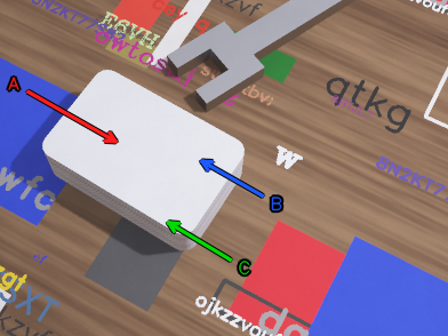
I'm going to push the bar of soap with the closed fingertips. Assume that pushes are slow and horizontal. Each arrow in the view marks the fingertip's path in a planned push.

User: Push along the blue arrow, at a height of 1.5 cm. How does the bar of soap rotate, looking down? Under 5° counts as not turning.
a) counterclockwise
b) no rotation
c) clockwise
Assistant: a
